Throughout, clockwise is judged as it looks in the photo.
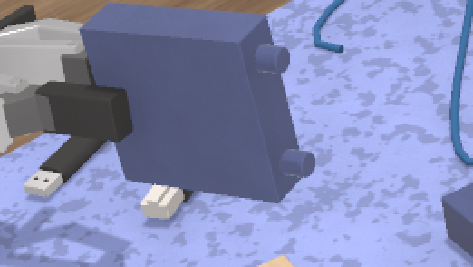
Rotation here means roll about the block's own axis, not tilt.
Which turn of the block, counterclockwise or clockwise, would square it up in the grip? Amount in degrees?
8 degrees clockwise
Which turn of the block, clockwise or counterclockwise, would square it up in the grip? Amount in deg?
8 degrees clockwise
